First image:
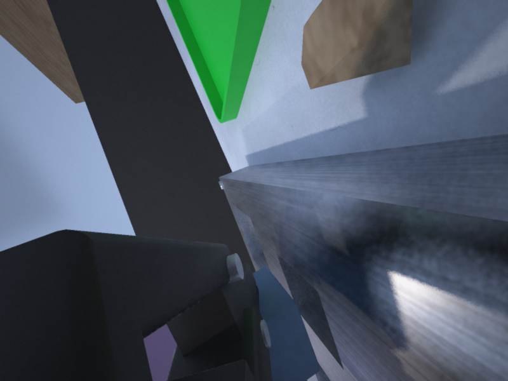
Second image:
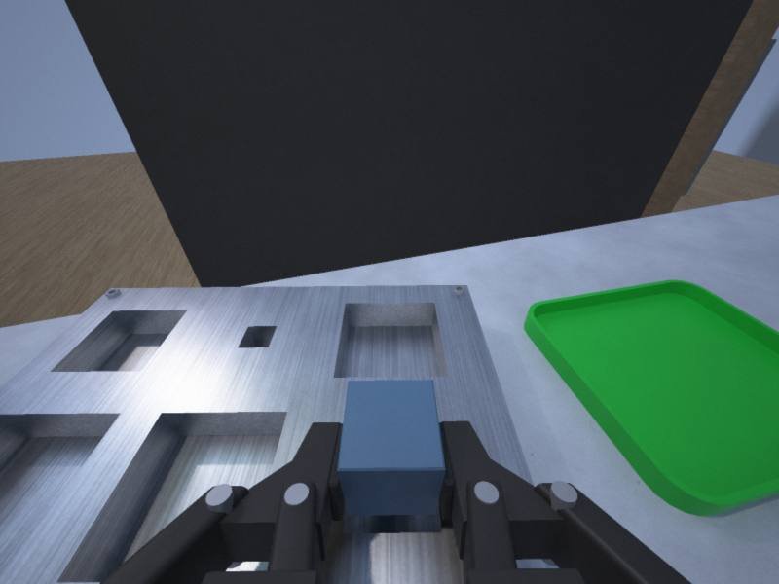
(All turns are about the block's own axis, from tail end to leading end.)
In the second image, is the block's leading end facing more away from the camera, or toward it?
away
